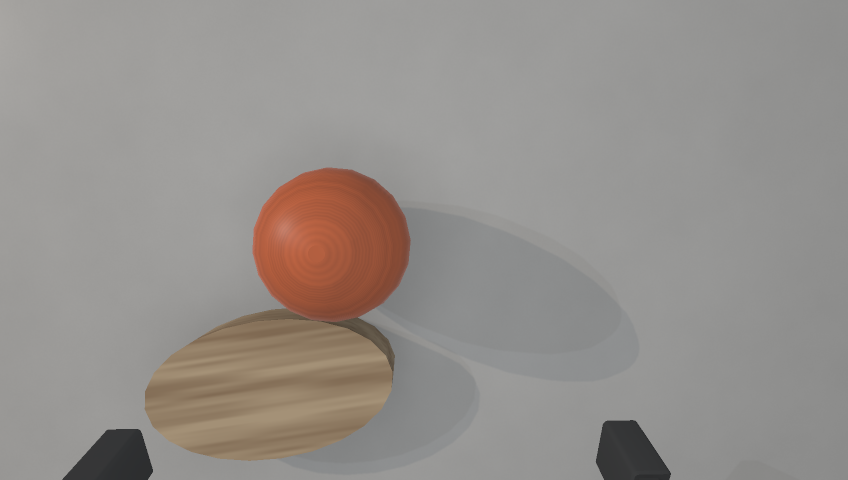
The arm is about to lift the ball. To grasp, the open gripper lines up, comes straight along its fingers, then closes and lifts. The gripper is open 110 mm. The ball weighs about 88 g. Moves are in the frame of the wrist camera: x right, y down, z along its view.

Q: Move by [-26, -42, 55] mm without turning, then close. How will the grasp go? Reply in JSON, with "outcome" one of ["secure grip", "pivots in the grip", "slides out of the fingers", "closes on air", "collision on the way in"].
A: {"outcome": "slides out of the fingers"}

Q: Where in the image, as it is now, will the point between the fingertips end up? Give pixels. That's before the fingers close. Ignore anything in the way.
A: [323, 262]

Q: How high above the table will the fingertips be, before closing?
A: 55 mm

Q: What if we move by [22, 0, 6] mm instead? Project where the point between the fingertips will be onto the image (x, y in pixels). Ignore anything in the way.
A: [465, 434]

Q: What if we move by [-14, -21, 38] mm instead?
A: [348, 326]

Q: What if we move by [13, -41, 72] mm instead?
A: [427, 262]

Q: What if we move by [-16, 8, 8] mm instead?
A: [321, 461]

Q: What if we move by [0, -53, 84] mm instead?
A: [397, 234]
